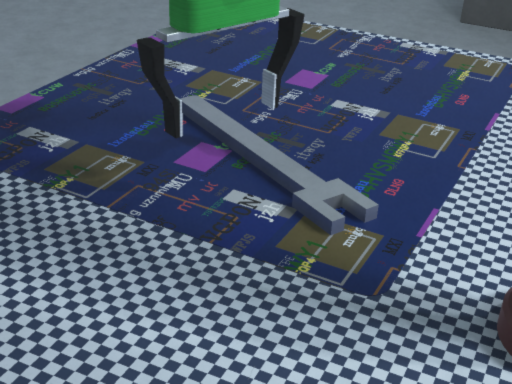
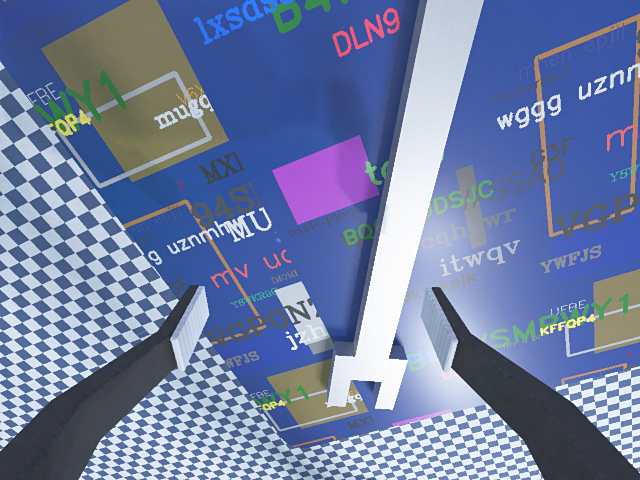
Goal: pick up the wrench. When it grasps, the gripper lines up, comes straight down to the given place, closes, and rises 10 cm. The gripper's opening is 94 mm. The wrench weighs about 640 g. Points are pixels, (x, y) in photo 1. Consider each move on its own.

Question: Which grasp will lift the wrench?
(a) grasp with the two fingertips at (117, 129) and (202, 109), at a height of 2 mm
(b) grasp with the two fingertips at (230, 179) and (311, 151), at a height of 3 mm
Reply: (b)

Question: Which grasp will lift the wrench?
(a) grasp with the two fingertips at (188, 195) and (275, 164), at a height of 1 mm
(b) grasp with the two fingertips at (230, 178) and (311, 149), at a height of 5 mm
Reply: (b)

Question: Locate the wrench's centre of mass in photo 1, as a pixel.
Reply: (267, 158)
